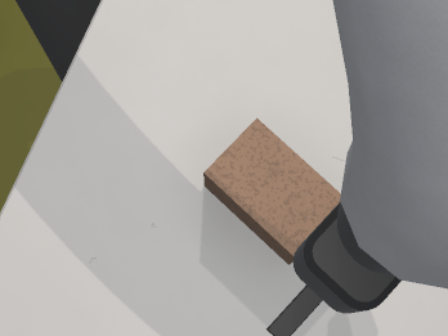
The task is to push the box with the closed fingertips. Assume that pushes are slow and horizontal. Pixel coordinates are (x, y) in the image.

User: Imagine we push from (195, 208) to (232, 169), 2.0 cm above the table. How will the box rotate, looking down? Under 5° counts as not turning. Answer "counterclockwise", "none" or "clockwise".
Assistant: clockwise
